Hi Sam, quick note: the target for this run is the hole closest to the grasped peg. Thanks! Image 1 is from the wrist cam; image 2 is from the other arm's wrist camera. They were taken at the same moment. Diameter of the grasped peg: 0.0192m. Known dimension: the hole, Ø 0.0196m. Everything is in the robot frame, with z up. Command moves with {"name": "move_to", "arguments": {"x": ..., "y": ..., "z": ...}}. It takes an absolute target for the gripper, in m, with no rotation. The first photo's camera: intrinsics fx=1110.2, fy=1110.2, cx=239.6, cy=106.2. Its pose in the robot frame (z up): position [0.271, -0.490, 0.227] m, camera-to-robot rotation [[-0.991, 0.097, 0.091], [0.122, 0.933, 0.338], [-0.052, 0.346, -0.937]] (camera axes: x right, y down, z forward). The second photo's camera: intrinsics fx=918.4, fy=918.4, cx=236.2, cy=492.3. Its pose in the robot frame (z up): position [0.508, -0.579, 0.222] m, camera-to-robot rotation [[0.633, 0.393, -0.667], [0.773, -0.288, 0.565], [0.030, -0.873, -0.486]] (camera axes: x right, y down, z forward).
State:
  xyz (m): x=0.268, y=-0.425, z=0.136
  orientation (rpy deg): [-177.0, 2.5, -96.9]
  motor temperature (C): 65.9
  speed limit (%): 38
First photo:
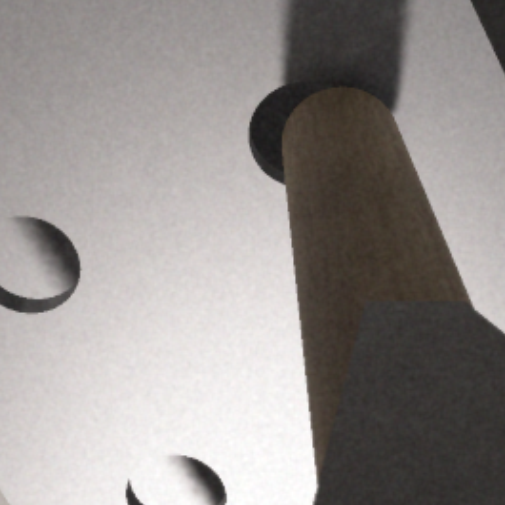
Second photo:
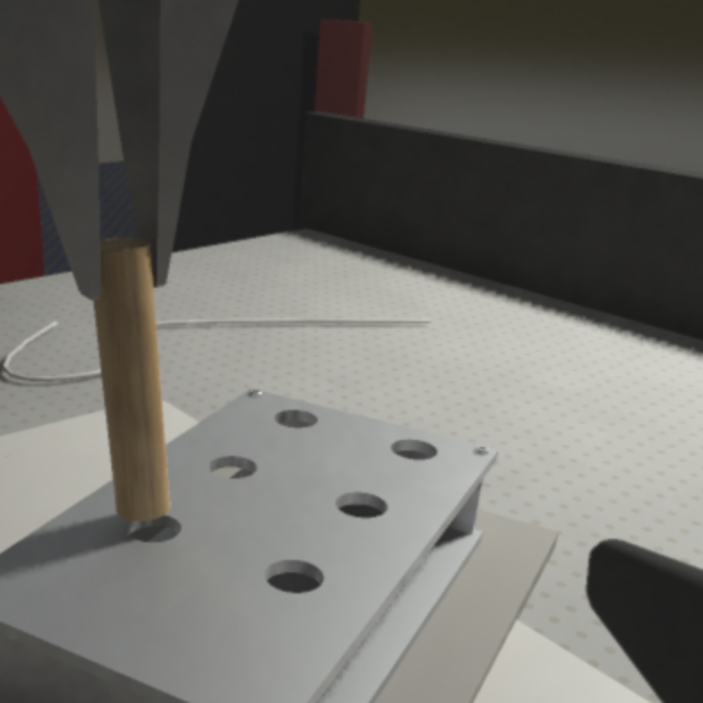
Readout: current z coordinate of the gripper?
0.136
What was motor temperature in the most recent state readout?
65.9 C
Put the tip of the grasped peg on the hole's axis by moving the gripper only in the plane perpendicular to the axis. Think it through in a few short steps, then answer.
Now at x=0.268, y=-0.425, z=0.136
Move by x=0.006, y=0.000, z=0.000
x: 0.268 + 0.006 = 0.274
y: -0.425 + 0.000 = -0.425
z: 0.136 + 0.000 = 0.136
Answer: {"name": "move_to", "arguments": {"x": 0.274, "y": -0.425, "z": 0.136}}
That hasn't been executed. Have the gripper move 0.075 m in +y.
{"name": "move_to", "arguments": {"x": 0.268, "y": -0.350, "z": 0.136}}
